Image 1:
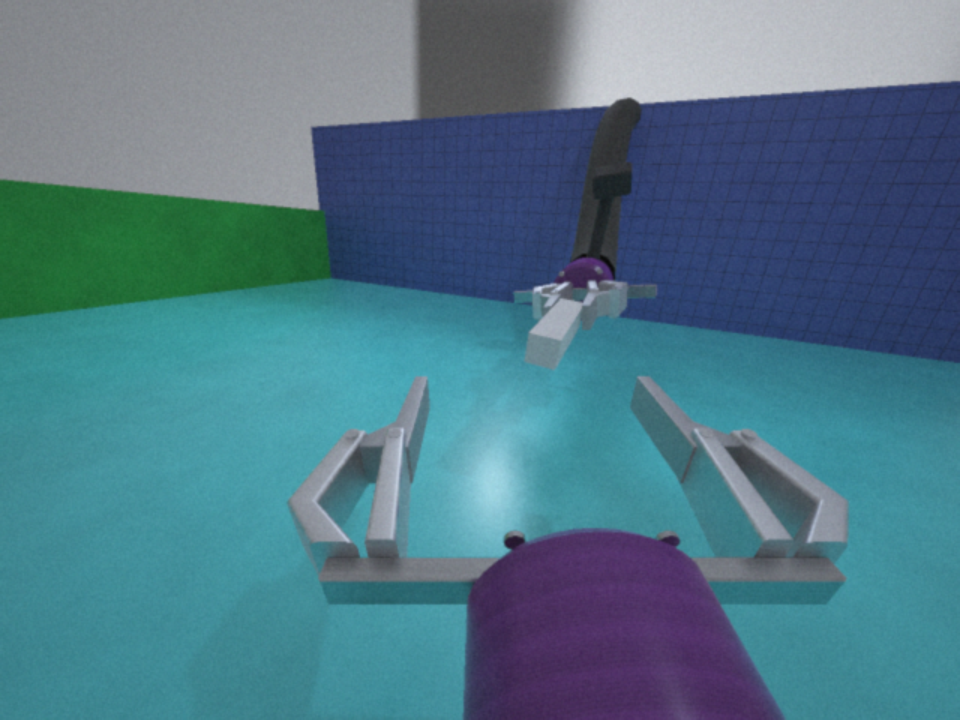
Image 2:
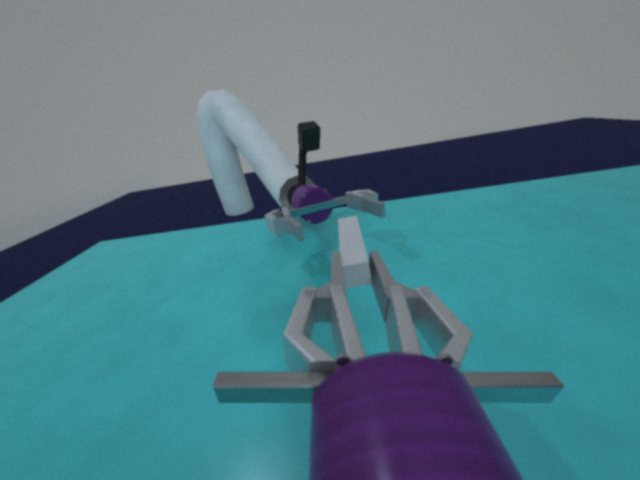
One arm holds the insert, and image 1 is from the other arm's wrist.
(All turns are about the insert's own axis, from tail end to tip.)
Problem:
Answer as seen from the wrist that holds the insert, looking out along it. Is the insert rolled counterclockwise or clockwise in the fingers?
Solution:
counterclockwise
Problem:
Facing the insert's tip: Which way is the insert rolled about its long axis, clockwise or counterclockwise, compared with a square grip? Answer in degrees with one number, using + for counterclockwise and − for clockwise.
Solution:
-13.3
